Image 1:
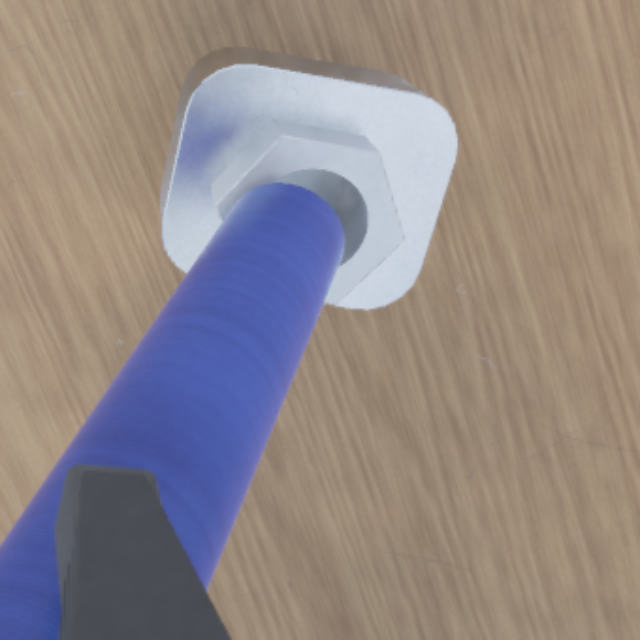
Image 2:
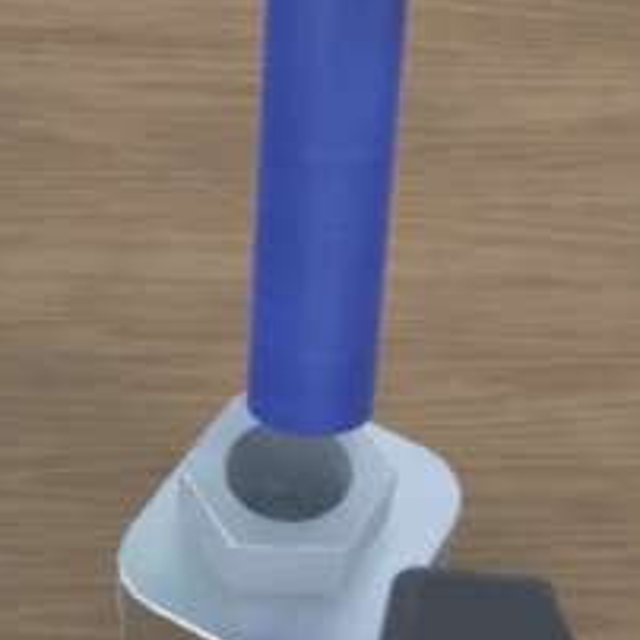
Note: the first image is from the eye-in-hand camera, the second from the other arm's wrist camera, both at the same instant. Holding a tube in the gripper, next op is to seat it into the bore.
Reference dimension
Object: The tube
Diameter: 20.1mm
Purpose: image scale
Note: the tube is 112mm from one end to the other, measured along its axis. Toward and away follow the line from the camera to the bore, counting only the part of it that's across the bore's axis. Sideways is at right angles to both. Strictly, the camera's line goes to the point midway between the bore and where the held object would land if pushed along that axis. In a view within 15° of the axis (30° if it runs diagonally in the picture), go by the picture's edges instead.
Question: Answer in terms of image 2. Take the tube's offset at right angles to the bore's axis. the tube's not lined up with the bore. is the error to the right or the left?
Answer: to the right
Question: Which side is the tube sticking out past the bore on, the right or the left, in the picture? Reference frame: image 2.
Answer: right
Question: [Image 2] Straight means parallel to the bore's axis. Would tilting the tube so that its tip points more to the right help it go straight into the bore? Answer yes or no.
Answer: no
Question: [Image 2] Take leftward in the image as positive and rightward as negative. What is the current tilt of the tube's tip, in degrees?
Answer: -2°
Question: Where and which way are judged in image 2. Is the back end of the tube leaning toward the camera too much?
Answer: No
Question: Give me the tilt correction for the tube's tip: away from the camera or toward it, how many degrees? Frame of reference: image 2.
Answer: Away from the camera, 22°
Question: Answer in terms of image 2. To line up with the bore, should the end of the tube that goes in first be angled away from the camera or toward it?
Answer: away
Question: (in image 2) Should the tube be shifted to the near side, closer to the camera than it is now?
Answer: Yes
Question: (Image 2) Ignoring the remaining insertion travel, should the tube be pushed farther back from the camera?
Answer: No.
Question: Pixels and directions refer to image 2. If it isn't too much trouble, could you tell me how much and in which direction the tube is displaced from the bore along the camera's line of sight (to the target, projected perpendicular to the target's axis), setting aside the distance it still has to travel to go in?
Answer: 5.5 mm away from the camera
